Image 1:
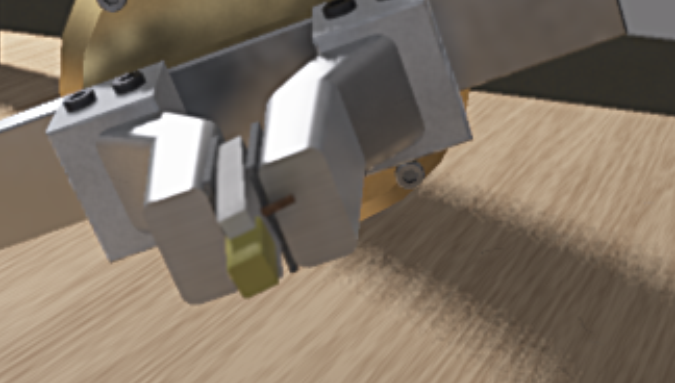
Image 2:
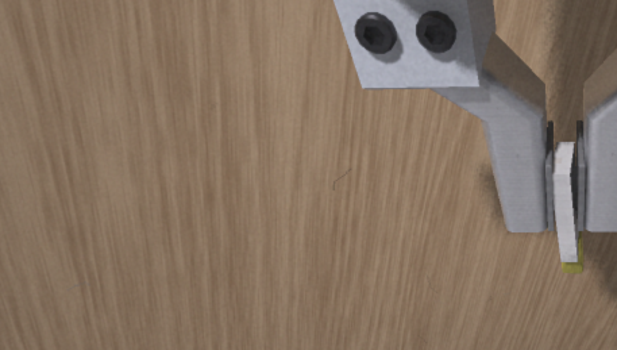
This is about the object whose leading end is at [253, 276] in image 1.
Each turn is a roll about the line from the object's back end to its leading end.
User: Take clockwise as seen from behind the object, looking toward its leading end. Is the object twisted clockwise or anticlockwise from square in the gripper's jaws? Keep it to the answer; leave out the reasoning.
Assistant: Clockwise
